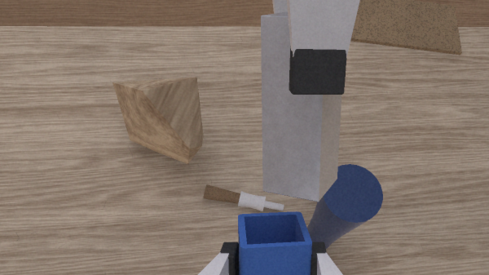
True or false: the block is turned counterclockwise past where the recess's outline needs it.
False
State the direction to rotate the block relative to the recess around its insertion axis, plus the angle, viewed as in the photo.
counterclockwise, 31°
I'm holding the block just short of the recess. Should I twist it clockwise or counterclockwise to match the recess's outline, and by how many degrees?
Counterclockwise, 31 degrees.
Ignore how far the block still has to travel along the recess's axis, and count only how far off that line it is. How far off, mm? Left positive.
-10.5 mm
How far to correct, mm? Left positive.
10.5 mm
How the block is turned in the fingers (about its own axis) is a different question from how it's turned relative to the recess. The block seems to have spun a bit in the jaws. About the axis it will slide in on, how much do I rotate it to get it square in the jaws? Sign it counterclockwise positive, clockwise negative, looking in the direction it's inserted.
31°
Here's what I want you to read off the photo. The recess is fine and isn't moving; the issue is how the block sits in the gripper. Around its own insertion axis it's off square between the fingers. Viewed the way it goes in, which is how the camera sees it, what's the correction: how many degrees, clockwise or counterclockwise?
31 degrees counterclockwise
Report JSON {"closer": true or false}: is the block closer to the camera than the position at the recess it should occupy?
{"closer": true}
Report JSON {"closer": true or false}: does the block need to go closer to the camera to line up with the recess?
{"closer": false}
